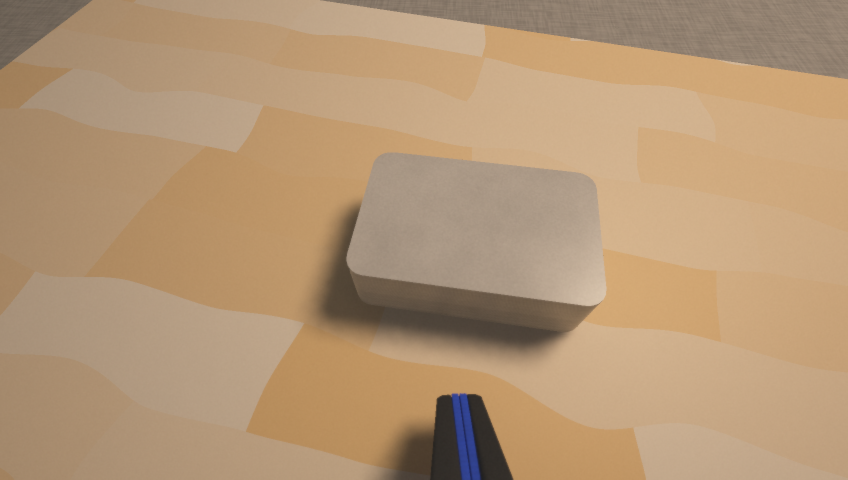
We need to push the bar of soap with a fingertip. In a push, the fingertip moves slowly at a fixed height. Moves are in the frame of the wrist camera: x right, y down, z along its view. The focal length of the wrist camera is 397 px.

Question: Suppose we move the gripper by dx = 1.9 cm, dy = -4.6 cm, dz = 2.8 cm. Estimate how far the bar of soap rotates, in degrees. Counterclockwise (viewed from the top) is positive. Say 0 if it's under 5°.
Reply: 23
